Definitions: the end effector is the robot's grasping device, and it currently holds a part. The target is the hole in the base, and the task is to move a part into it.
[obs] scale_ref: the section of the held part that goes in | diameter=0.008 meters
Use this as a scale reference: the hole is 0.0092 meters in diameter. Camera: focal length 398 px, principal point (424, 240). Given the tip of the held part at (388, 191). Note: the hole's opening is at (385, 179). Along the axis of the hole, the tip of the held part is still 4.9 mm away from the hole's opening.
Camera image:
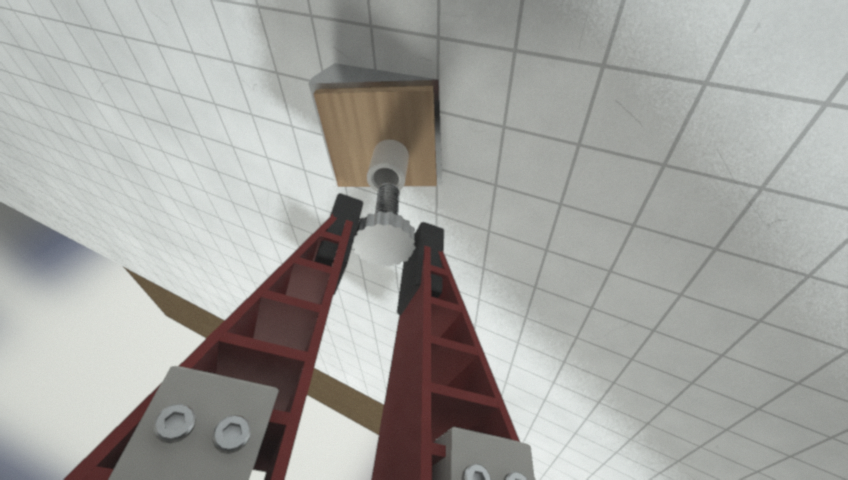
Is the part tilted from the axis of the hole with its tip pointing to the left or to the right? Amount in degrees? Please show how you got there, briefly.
Tip at (388, 191)
20 mm back along its center line: (385, 233)
If it were straight, that would be at (380, 231)
The difference has a component of 4.7 px to the right
At about 3.22 px/mm, that's 4.7 / 3.22 = 1.5 mm
Its tail end leans asin(1.5 / 20) = 4° that way, so its tip points to the left
=> Left, 4 deg
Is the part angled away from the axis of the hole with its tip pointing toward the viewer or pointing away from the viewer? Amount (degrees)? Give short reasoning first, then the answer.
If it were straight, the part would be seen about 39° from end-on
It's seen about 41° from end-on
Its tail end leans 41 - 39 = 2° away from the viewer, so its tip points toward the viewer
=> Toward, 2 deg
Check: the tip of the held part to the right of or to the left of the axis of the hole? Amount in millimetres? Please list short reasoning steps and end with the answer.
Tip at (388, 191), hole at (385, 179)
Gap along the axis ≈ 4.9 mm
Pushed straight in, it lands at (390, 182)
Its miss has a component of 5.2 px to the right
Scale that way ≈ 2.84 px/mm
Offset = 5.2 / 2.84 = 1.8 mm
=> Right, 1.8 mm
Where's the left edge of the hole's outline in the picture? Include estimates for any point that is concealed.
(373, 176)
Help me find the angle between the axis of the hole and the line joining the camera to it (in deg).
38 deg
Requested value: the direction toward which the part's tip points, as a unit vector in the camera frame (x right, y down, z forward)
[0.00, -0.73, 0.68]
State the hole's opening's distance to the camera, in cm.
14.3 cm
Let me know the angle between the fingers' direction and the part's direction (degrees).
4 deg
